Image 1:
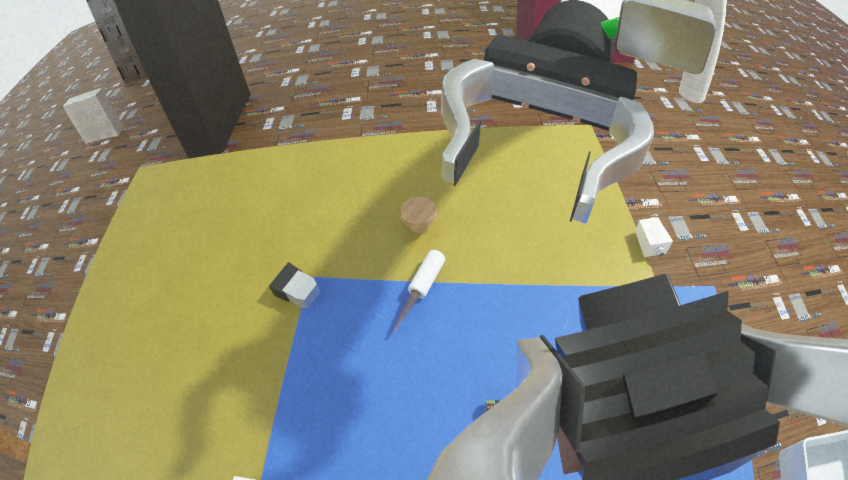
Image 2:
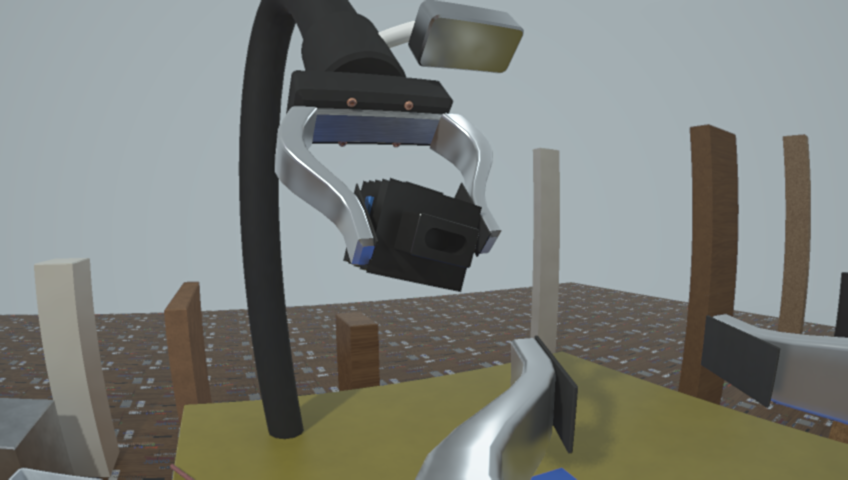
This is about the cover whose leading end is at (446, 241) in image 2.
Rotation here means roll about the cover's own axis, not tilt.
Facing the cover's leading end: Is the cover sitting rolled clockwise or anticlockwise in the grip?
clockwise
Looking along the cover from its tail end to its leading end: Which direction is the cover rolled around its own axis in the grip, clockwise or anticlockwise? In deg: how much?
17° anticlockwise
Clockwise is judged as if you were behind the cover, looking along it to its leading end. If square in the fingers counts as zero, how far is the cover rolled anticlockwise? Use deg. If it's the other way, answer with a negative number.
17
